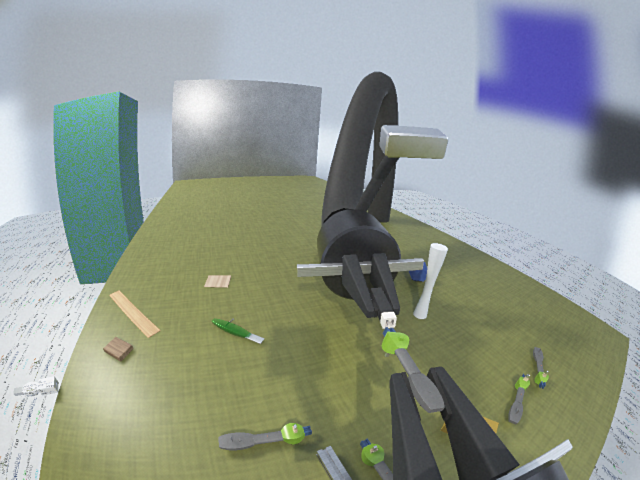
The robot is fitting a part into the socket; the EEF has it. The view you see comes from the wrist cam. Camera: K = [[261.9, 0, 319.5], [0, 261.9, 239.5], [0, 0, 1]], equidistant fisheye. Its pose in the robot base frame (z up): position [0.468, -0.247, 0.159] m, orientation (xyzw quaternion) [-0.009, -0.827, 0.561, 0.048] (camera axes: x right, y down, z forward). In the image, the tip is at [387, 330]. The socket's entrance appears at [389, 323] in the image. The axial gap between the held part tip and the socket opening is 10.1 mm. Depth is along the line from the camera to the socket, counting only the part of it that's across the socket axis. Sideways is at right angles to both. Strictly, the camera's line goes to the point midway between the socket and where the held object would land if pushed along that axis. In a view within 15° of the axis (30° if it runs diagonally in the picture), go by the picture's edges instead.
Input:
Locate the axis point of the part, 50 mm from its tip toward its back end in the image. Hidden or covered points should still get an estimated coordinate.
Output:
[423, 388]

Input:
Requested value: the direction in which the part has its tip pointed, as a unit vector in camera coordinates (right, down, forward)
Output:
[-0.15, -0.30, 0.94]

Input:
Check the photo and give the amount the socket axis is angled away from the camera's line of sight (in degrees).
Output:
44 degrees

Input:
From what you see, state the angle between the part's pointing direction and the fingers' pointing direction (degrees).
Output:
9 degrees

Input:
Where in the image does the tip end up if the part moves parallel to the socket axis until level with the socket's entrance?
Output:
[383, 320]

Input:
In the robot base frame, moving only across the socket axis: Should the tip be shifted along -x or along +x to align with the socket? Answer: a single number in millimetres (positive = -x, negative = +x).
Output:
+5.0

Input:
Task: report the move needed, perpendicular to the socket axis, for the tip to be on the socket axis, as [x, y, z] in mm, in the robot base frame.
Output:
[-5.0, 0.0, -2.6]

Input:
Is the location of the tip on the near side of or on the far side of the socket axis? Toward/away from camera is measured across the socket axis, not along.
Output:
near side

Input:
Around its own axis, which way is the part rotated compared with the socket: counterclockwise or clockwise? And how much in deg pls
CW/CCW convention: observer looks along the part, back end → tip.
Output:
Hard to tell from this view: somewhere between 25 degrees clockwise and 17 degrees counterclockwise. I'd look again from closer, or from another side.

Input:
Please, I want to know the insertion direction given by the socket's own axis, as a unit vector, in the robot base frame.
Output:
[0.00, -1.00, -0.01]

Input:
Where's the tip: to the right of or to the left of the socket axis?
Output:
left

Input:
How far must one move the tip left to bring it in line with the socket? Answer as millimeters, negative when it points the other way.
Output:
-3.1

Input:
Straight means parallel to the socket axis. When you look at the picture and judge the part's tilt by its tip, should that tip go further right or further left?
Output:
The tip should go further right.

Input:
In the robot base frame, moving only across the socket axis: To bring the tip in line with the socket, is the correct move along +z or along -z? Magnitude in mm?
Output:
-z, 2.6 mm

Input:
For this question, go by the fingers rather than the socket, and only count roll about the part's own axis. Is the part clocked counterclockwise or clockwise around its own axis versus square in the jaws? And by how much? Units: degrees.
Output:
Can't tell exactly from this view: somewhere between 24 degrees clockwise and 18 degrees counterclockwise. I'd look again from closer, or from another side.
